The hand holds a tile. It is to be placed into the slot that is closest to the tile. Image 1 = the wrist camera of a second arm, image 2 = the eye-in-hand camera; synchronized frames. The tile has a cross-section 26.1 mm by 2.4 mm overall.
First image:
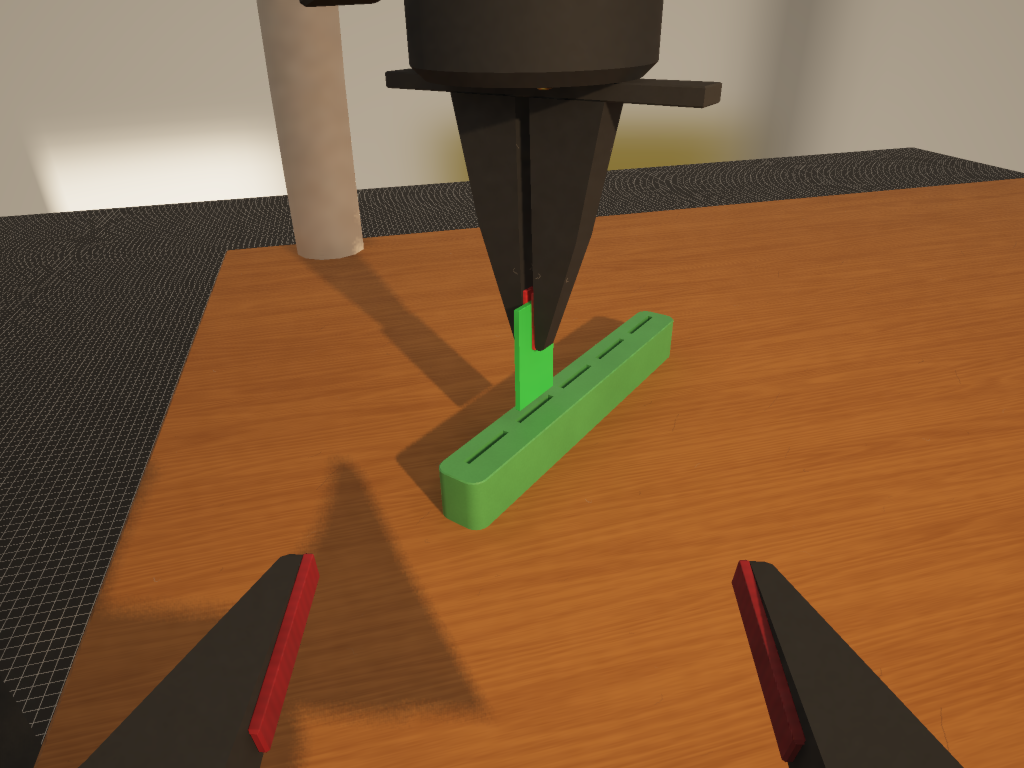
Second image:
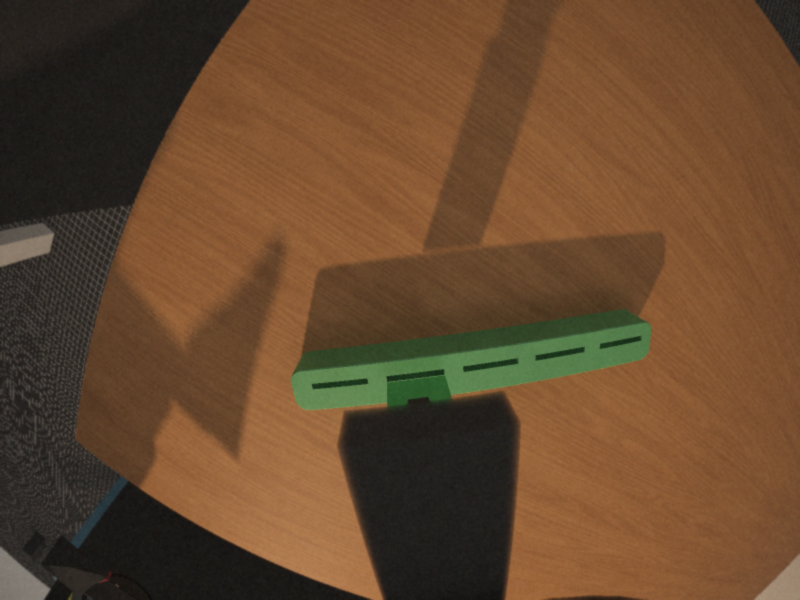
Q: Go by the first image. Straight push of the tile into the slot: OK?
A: Yes. It's lined up and straight, so push it straight in.
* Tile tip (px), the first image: (534, 397)
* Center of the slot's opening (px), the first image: (534, 408)
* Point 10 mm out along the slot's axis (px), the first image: (534, 388)
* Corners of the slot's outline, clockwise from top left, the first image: (514, 420), (548, 394), (553, 396), (520, 422)
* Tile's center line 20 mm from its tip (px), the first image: (534, 357)
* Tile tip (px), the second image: (416, 381)
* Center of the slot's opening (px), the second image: (415, 375)
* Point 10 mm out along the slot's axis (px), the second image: (417, 385)
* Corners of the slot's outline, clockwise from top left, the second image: (386, 376), (444, 368), (444, 374), (387, 381)
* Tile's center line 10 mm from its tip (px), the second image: (417, 392)
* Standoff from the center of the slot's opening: 5.6 mm
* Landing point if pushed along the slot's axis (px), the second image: (415, 375)
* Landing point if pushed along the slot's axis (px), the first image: (534, 408)
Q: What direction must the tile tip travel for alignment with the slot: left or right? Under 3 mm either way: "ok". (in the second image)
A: ok
